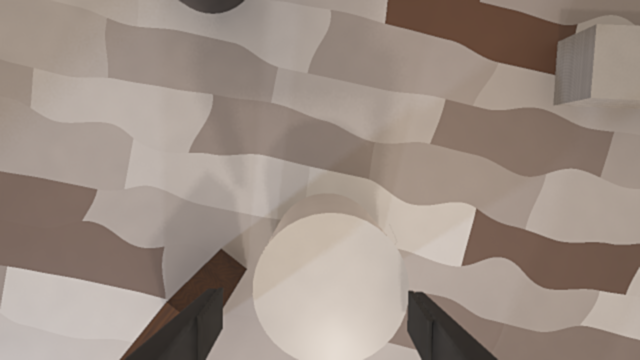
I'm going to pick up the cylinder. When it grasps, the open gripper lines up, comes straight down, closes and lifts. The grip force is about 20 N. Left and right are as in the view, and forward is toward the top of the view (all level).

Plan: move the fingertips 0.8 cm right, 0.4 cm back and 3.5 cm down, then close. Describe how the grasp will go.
It's held firmly, and lifts cleanly.

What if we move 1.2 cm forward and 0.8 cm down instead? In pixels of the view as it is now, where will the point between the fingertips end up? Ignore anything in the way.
(315, 271)

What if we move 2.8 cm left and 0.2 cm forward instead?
(241, 303)

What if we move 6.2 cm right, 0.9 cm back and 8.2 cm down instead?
(424, 270)

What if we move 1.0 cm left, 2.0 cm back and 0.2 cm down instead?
(288, 358)
